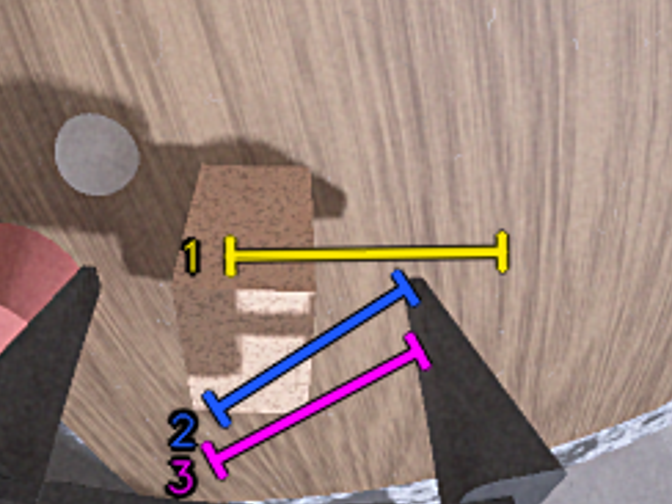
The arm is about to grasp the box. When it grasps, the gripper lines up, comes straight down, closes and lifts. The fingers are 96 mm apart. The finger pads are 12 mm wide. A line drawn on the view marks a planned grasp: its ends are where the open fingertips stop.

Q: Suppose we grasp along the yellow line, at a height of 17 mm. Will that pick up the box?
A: No
